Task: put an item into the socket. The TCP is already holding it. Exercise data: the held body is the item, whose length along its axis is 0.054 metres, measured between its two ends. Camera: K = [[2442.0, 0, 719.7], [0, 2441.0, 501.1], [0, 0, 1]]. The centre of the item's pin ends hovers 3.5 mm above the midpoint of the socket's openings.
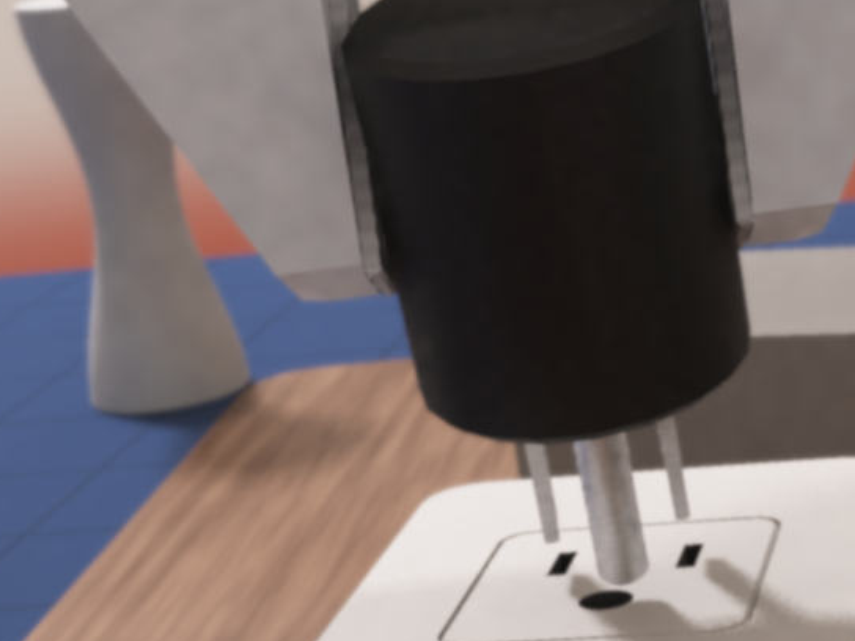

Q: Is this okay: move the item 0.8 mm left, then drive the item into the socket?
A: No. Tilt the item's top 3 degrees right and 11 degrees farther from the camera, pivoting on its lower end. Turn it 13 degrees clockwise, as seen from its top. Then make that move, and push it straight in.
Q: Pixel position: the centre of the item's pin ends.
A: [620, 543]
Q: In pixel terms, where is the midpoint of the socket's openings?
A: [616, 578]
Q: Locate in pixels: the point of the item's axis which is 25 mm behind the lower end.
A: [575, 307]
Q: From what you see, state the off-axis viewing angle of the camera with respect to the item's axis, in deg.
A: 60
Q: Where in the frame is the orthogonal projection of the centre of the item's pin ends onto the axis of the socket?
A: [612, 543]
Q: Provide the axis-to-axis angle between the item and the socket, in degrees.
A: 12
